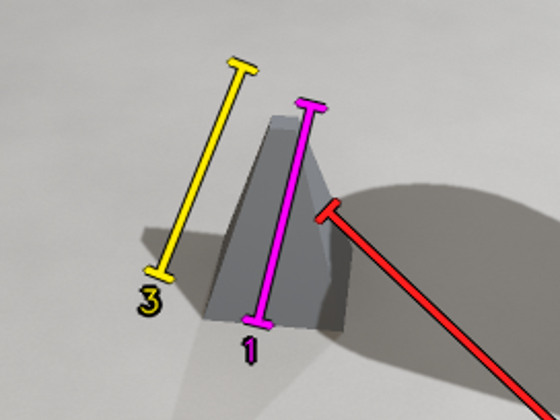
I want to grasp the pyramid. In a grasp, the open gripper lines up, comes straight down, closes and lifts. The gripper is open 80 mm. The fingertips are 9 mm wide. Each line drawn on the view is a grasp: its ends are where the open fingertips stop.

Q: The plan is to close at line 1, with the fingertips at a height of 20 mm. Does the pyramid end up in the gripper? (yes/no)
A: yes
